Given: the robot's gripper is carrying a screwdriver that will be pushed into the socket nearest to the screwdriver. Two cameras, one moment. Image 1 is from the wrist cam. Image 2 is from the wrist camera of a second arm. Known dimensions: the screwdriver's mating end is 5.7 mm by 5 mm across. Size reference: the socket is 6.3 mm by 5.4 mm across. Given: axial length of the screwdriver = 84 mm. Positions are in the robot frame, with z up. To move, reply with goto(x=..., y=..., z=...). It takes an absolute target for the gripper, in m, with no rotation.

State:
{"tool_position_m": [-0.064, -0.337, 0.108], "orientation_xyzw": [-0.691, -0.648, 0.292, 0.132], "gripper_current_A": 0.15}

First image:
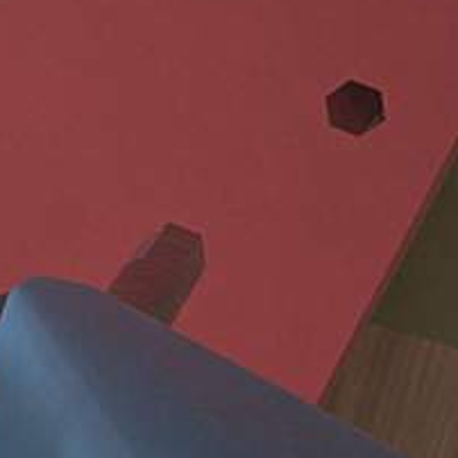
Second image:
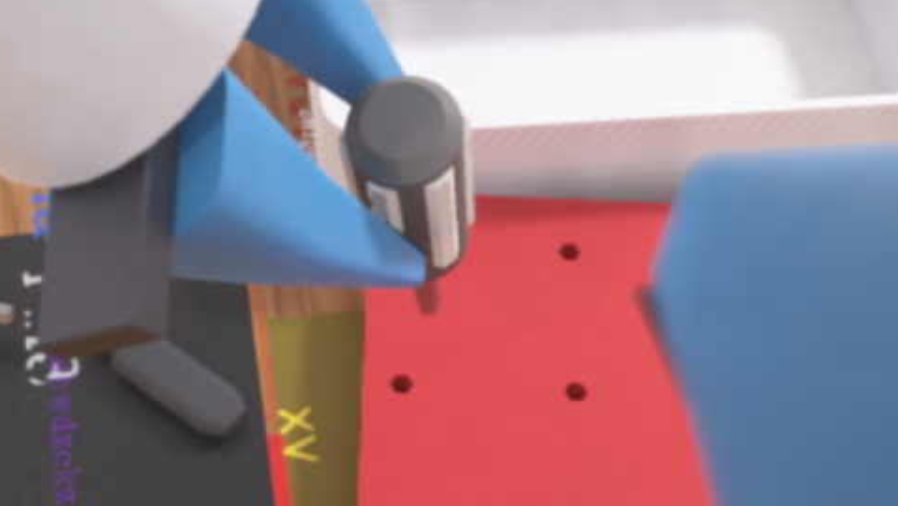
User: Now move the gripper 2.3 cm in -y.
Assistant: goto(x=-0.064, y=-0.360, z=0.108)

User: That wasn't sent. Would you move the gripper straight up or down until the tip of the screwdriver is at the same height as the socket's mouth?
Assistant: goto(x=-0.064, y=-0.337, z=0.072)
